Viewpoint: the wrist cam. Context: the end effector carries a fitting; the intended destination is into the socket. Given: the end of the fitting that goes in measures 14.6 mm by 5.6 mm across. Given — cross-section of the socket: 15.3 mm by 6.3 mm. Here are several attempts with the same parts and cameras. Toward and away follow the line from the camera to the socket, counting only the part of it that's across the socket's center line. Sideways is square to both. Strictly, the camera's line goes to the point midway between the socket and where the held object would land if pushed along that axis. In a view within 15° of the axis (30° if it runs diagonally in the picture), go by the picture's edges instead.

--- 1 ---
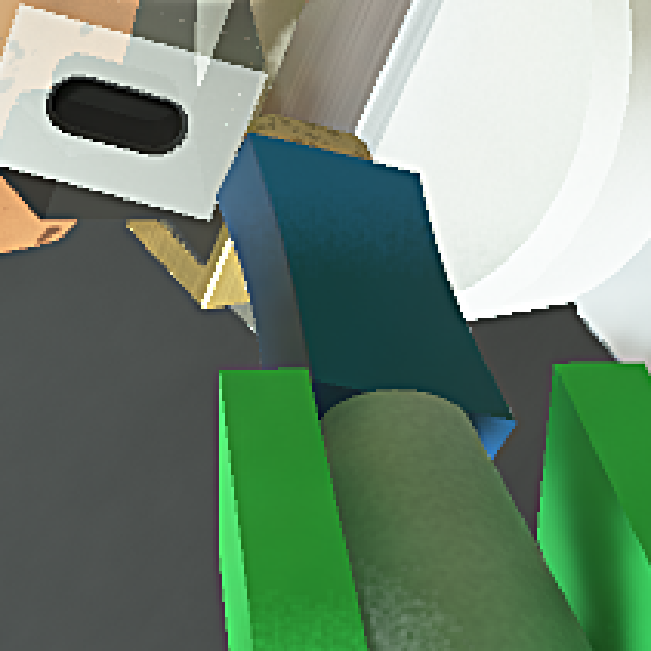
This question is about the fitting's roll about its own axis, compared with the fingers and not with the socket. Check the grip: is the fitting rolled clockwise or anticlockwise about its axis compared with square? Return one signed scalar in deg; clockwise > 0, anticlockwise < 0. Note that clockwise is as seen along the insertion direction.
21
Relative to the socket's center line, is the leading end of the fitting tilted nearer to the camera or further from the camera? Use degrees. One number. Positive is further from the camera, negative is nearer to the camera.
-9
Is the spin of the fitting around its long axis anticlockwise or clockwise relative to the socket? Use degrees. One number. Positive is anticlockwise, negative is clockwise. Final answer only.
-1
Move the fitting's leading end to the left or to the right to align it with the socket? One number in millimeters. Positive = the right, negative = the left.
-19.9
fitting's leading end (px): [304, 143]
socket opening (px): [117, 116]
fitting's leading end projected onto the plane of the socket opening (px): [294, 105]

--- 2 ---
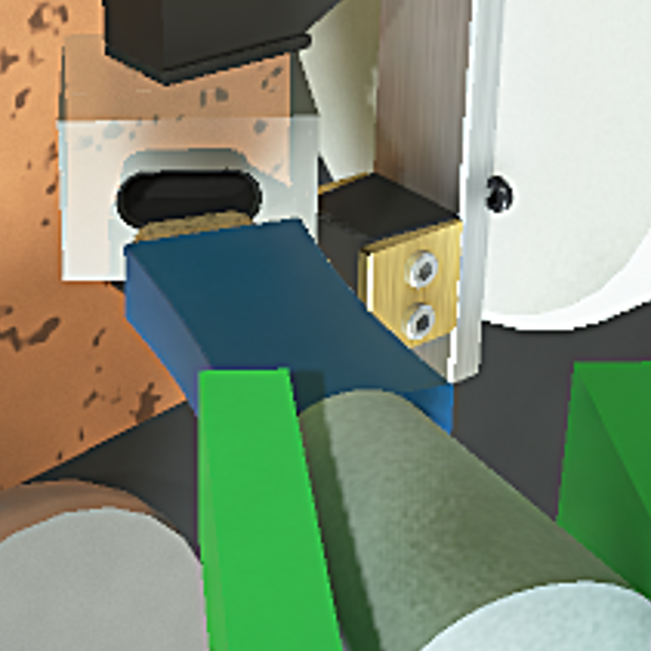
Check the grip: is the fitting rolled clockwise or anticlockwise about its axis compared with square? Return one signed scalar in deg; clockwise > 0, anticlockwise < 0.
0
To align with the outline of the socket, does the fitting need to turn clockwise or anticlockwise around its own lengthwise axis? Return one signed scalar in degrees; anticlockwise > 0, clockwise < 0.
0
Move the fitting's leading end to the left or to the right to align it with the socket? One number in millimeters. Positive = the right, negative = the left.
0.2
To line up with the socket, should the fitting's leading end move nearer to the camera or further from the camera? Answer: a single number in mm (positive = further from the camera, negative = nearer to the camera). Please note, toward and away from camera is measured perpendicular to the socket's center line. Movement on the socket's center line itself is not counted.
-1.8
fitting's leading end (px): [191, 238]
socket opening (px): [188, 200]
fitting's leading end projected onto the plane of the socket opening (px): [188, 215]

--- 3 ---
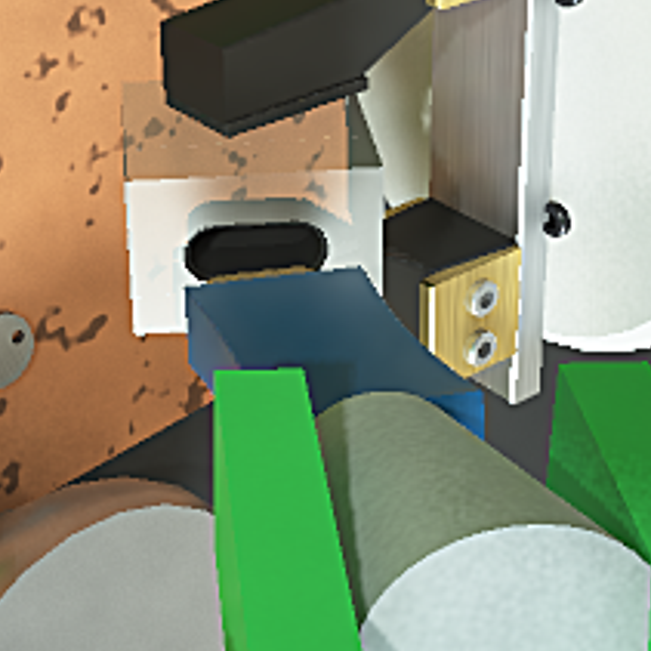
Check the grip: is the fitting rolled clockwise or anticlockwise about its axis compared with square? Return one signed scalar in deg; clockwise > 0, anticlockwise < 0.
-3
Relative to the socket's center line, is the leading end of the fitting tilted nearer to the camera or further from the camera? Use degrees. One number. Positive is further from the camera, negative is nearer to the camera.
10
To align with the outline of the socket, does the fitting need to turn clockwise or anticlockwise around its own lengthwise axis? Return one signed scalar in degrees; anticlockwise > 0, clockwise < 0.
0
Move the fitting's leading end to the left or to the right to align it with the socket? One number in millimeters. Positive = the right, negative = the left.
0.4
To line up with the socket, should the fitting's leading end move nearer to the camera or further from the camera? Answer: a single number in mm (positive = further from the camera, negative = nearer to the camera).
-2.2
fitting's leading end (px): [260, 293]
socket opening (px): [255, 252]
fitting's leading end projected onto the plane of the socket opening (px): [255, 269]

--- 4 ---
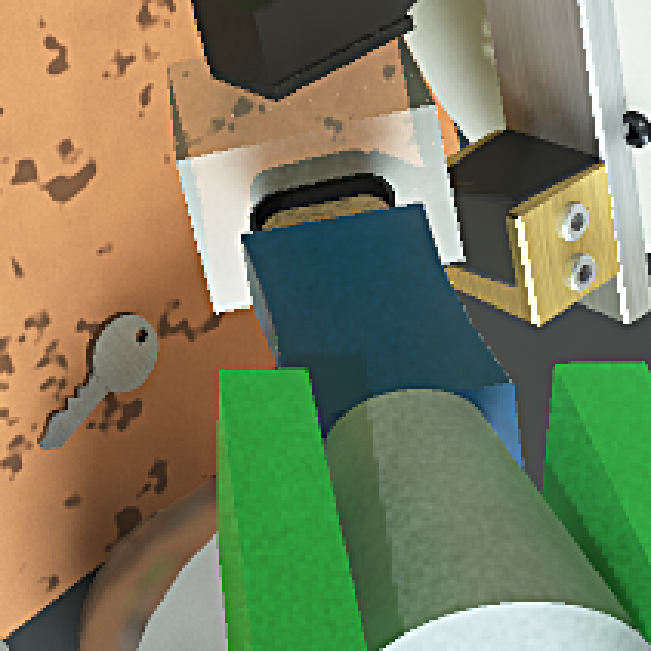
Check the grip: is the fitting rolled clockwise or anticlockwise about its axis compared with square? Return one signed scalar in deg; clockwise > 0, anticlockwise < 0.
-9
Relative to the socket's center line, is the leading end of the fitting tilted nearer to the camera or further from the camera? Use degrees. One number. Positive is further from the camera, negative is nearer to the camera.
1
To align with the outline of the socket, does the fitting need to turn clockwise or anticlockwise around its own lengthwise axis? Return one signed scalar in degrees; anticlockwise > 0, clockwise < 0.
3
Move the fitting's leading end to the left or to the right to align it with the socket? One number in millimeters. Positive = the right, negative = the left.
0.0
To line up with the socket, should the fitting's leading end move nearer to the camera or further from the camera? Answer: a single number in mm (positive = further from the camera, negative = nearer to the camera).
-0.2
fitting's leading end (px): [325, 224]
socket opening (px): [322, 211]
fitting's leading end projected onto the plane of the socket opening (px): [322, 213]

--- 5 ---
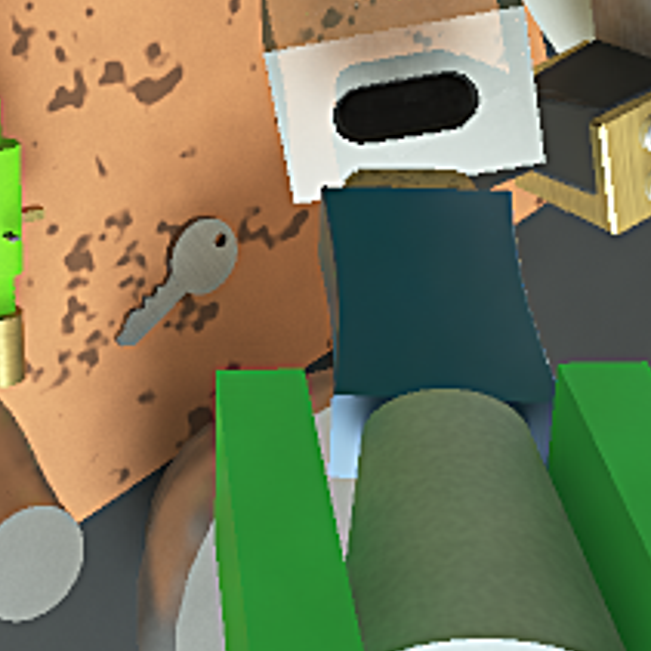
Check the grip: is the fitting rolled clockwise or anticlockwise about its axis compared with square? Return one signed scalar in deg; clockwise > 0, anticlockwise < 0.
0
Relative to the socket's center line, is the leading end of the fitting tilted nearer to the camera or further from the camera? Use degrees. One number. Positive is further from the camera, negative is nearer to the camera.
-1
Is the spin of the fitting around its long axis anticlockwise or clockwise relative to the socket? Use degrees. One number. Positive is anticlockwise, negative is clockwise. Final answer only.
-12
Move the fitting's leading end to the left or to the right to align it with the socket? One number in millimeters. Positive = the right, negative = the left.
1.7
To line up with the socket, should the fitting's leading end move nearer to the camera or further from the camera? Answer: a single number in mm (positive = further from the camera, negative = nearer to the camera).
-4.5
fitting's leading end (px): [407, 189]
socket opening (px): [405, 108]
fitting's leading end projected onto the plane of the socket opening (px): [398, 145]

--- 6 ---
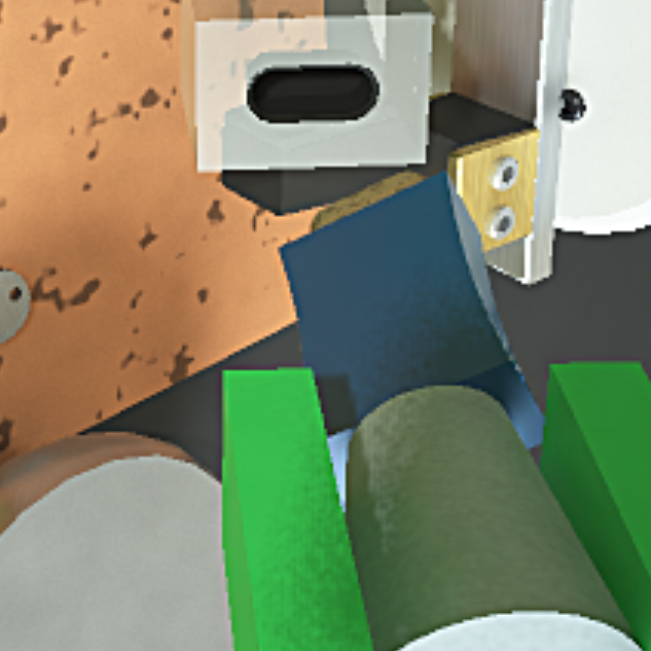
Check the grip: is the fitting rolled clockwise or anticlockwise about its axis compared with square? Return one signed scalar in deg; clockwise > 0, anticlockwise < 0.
-28
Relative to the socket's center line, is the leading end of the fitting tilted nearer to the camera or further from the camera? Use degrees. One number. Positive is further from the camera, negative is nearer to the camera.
-2
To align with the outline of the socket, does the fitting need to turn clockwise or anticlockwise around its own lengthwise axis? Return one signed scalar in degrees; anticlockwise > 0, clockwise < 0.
-28
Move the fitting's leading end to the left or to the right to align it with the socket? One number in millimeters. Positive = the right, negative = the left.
-1.0
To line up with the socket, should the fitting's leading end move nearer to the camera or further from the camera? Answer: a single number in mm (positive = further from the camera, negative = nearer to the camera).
-4.7
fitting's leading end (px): [370, 209]
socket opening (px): [313, 93]
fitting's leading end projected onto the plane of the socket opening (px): [333, 122]
